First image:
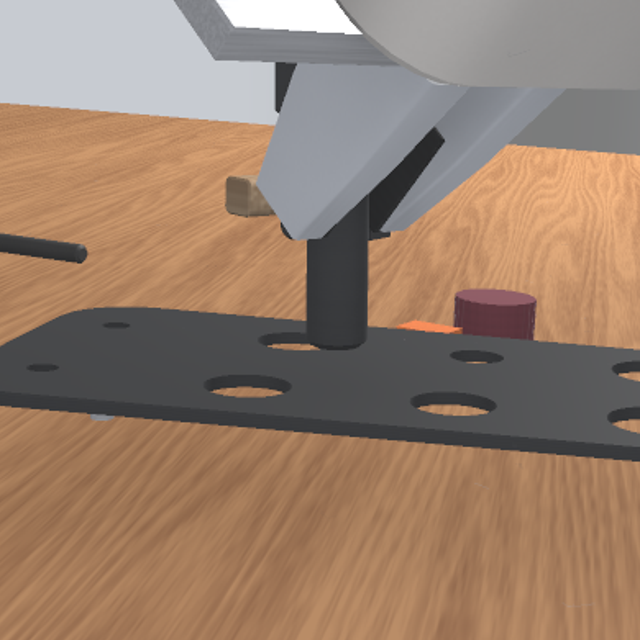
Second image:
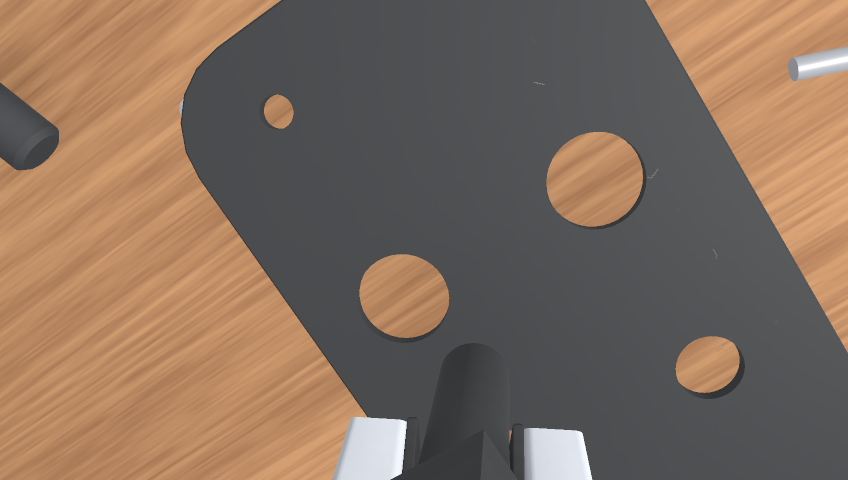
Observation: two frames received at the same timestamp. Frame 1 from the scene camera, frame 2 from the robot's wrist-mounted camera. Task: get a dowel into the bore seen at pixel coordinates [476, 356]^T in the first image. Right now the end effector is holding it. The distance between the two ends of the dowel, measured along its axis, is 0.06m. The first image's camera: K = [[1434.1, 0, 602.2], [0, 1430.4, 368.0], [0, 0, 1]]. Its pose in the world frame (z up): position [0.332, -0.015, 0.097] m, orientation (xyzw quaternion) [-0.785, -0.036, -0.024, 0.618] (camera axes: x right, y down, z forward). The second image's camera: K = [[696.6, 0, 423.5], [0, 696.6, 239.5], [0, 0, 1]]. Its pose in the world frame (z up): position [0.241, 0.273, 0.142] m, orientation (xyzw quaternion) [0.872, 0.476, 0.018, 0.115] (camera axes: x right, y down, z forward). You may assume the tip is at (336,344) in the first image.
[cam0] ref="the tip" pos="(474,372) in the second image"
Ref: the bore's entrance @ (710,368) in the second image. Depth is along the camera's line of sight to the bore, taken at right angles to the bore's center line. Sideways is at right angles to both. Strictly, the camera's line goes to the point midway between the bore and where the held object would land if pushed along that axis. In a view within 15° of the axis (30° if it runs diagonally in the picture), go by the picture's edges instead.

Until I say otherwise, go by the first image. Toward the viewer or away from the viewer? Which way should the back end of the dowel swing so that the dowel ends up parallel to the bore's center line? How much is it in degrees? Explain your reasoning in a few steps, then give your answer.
If it were straight, the dowel would be seen about 77° from end-on
It's seen about 75° from end-on
Its back end leans 77 - 75 = 2° toward the viewer, so its tip points away from the viewer
Final answer: away, 2 deg
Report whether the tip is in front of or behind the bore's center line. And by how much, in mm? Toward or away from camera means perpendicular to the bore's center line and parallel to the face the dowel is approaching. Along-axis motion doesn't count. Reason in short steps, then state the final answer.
The first image: tip at (336,344), bore at (476,356)
The second image: tip at (474,372), bore at (710,368)
Let g be the gap along the axis, d the offset away from the first image's camera, and s the offset to the right in the first image
s ≈ -27.8 mm
In the first image it looks 0.6 mm out along the axis: 0.97 g + 0.23 d + 0.01 s = 0.6
In the second image it looks -30.1 mm across the axis (right is positive): 1.0 d + 0.02 s = -30.1
Solving: g = 7.9 mm, d = -29.5 mm
Final answer: in front, 29.5 mm
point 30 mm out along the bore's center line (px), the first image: (485,216)
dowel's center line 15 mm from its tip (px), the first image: (337,266)
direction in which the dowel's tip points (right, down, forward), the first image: [-0.06, 0.96, 0.26]
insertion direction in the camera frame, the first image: [-0.08, 0.97, 0.24]
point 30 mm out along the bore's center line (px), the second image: (783,458)
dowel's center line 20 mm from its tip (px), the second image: (468,430)
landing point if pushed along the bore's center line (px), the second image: (475,354)
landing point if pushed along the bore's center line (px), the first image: (335,385)
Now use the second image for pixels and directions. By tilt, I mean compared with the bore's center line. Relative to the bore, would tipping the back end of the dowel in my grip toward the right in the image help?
Yes
